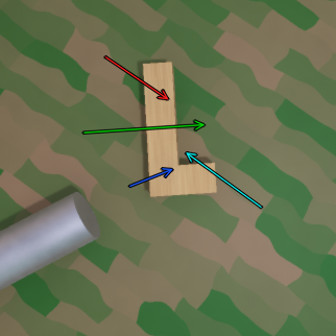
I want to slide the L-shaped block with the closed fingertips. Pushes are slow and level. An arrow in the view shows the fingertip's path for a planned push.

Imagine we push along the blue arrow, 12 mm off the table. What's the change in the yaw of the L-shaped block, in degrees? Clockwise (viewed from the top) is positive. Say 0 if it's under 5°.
-20
